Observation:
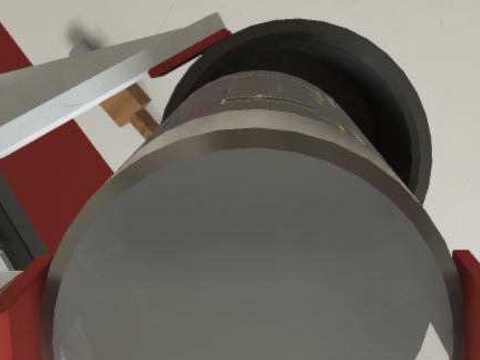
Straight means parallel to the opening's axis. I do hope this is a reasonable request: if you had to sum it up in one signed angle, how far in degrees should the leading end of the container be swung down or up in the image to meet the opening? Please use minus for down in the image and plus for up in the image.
-5°
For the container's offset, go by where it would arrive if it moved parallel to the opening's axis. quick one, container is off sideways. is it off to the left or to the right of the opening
to the left
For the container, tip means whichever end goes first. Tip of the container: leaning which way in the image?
Right
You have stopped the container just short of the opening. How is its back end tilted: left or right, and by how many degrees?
Left, 3°
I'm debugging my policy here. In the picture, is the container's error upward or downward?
Downward
